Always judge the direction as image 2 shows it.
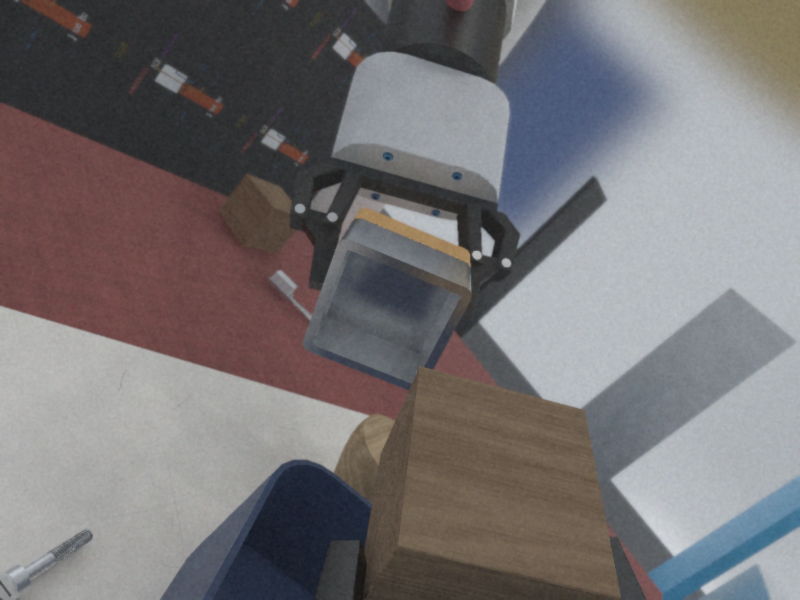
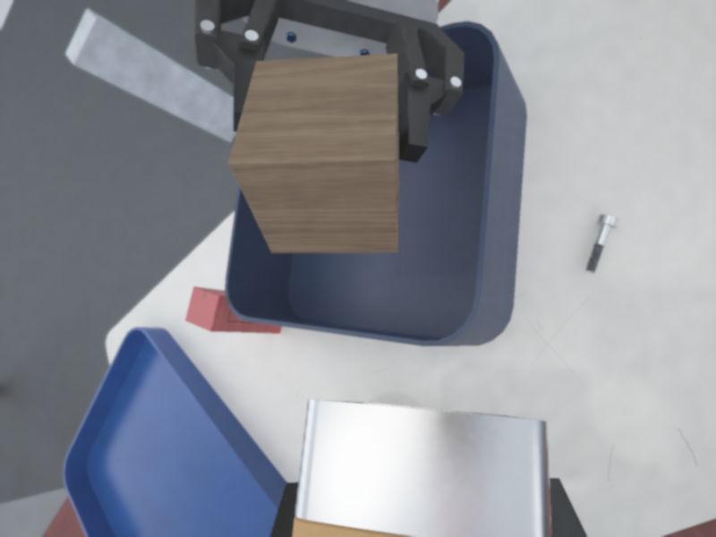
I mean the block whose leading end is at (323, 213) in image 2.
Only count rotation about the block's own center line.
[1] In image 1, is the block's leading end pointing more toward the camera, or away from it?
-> away
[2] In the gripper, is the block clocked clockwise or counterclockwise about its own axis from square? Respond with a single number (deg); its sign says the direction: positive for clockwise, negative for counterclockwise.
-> -21
